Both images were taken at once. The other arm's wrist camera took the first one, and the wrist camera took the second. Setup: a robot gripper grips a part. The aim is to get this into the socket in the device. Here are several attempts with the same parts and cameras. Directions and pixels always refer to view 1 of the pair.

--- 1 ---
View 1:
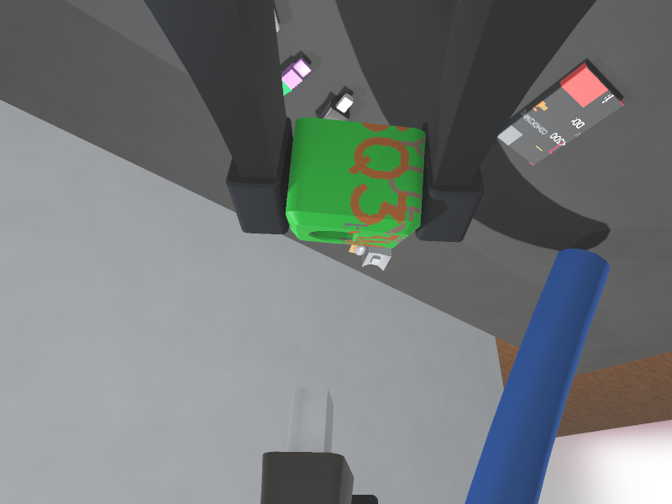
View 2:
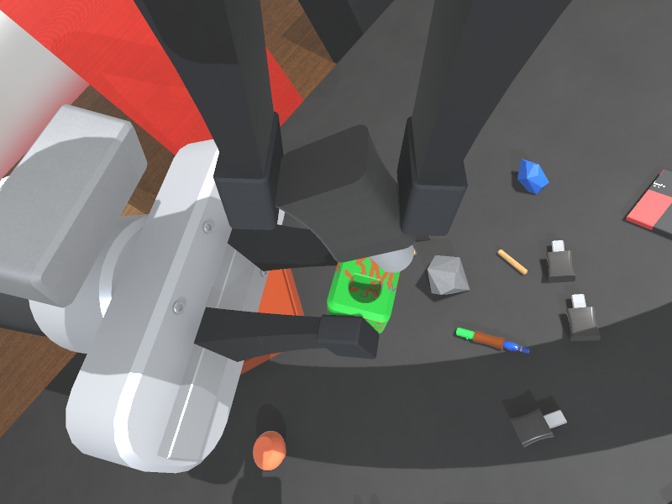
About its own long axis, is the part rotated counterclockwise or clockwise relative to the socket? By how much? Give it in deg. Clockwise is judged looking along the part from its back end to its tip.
Counterclockwise, 12.9 deg
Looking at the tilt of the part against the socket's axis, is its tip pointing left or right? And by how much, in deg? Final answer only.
Left, 0.7 deg
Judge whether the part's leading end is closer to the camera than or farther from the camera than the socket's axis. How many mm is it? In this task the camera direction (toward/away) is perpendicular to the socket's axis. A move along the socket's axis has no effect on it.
Farther, 6.1 mm
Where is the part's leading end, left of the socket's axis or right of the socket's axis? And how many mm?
Left, 1.3 mm
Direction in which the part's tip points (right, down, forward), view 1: [0.05, -0.77, 0.64]
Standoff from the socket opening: 32.2 mm

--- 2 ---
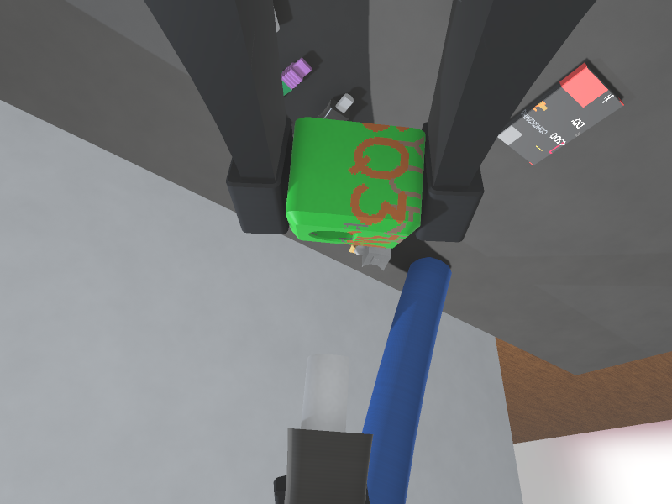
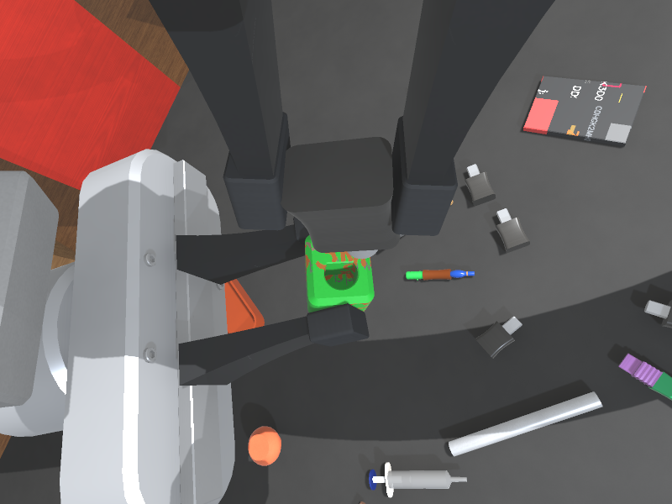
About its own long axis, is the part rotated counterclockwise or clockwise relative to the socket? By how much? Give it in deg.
Clockwise, 4.9 deg
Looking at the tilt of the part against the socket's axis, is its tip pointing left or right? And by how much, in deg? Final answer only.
Left, 0.7 deg
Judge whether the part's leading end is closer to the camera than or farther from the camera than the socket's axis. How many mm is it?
Farther, 3.9 mm
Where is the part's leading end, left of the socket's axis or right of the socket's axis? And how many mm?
Right, 1.0 mm
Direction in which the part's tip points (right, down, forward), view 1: [0.07, -0.92, 0.40]
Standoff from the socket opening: 24.4 mm

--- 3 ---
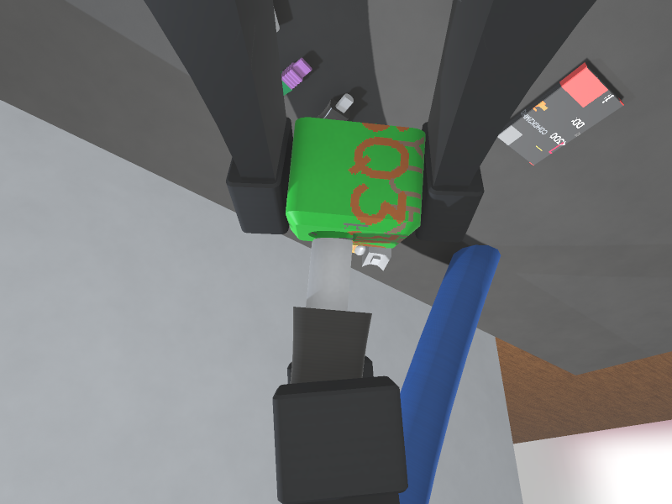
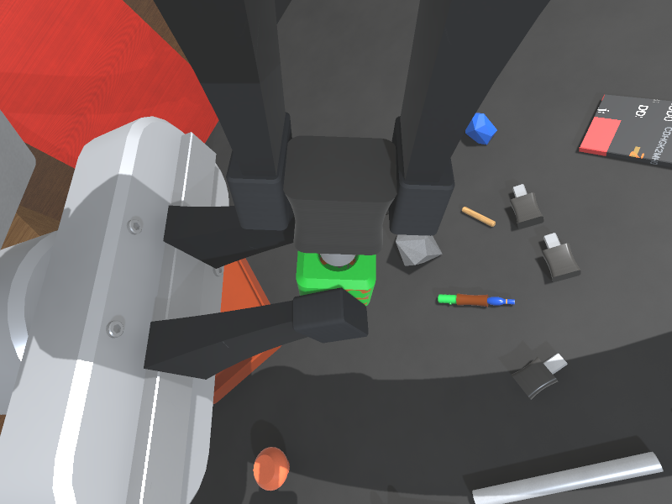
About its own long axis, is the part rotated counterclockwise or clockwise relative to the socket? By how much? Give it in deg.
0.0 deg
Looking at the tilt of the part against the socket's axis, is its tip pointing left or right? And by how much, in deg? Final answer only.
0.0 deg
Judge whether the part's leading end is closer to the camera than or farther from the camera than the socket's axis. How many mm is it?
0.0 mm
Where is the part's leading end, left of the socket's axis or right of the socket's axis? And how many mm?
0.0 mm
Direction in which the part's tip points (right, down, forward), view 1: [0.08, -0.99, 0.14]
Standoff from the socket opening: 1.1 mm
